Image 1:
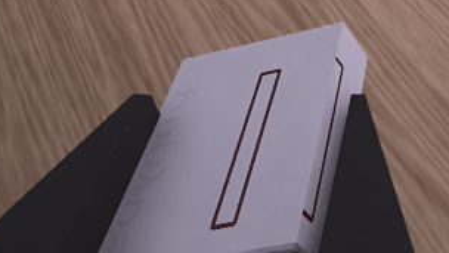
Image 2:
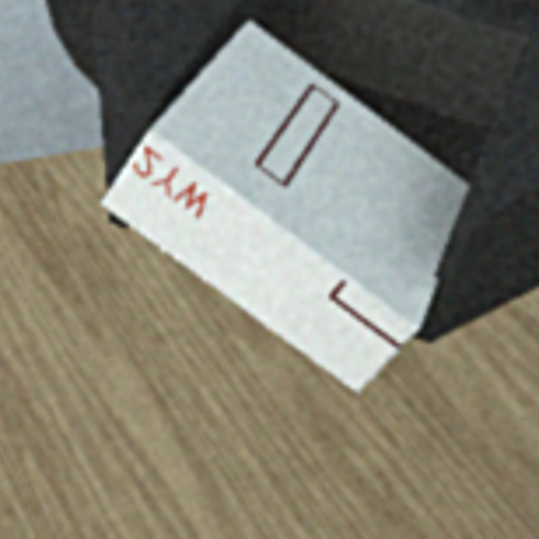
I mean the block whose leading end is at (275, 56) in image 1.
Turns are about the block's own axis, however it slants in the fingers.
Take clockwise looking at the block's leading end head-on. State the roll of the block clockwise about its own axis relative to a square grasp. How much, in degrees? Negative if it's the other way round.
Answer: 19
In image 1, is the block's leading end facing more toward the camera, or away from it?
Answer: Away
